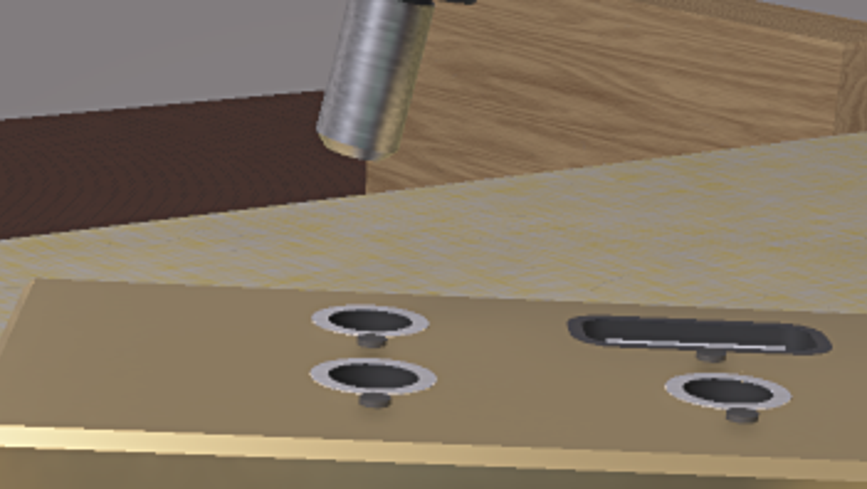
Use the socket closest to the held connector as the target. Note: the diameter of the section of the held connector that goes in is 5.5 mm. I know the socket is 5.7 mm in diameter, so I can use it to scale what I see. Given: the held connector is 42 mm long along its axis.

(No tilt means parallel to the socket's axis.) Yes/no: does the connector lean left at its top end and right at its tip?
no
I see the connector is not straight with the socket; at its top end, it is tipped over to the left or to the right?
It is tipped to the right.
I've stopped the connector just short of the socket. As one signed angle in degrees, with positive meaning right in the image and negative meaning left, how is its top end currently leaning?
12°
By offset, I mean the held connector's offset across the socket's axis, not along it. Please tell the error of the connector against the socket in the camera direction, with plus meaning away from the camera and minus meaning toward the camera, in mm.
-2 mm
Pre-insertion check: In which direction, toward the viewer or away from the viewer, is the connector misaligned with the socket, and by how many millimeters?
Toward the viewer, 2 mm
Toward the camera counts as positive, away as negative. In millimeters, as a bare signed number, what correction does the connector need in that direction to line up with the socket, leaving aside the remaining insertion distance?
-2
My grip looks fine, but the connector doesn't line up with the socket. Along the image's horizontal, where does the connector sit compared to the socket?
To the left of it.
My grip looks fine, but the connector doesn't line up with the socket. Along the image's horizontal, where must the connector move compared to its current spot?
To the right of it.
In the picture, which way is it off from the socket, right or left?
left
